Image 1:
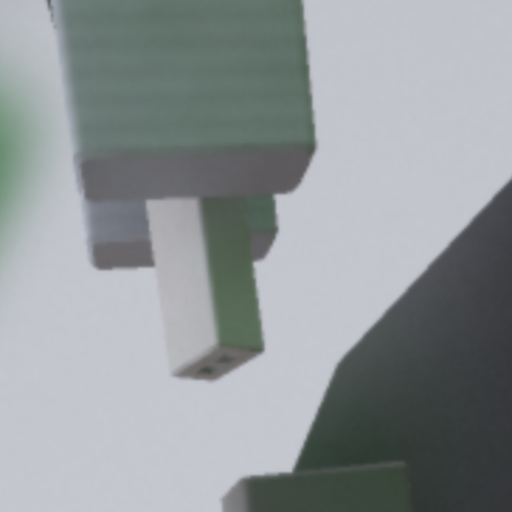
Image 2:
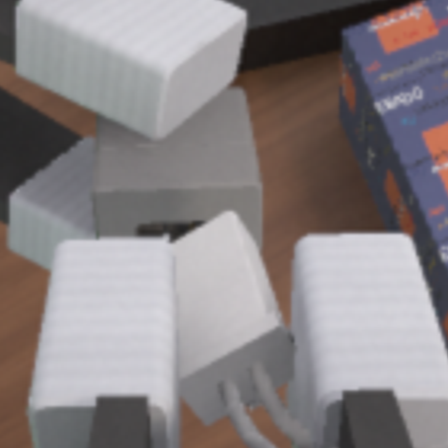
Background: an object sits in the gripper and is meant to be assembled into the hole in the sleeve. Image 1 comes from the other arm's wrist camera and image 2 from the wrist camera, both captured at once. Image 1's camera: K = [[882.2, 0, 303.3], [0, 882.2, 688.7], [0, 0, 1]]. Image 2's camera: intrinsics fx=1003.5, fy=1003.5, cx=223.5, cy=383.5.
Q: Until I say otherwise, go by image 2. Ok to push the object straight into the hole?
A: No. Swing the object's rear end 6° to the left, pivoting on its tip. Twist it 29° clockwise, as seen from its rear end. Move the object 3 mm to the left and 7 mm away from the viewer. Then slide it straight in.
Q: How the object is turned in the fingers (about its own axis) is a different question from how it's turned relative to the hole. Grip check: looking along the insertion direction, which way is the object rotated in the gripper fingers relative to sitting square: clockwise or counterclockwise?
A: Counterclockwise
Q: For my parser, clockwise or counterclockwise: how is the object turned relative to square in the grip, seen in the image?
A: counterclockwise
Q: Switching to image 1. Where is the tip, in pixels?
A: (216, 365)
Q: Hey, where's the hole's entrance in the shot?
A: (306, 479)
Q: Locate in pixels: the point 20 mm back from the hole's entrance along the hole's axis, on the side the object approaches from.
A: (282, 260)
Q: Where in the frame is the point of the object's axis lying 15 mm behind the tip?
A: (195, 205)
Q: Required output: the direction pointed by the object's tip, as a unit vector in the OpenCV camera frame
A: [0.13, 0.99, 0.05]
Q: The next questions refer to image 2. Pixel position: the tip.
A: (205, 249)
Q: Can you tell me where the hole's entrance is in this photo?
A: (179, 244)
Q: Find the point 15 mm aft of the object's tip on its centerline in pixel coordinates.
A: (232, 342)
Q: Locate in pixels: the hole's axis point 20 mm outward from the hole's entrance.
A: (186, 357)
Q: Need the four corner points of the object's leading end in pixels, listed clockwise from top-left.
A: (152, 252), (231, 206), (257, 246), (181, 289)
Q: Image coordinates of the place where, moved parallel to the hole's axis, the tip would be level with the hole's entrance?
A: (200, 189)
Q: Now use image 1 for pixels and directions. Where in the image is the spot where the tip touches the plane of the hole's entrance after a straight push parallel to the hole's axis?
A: (232, 489)
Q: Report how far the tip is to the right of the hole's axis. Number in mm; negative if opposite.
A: -7
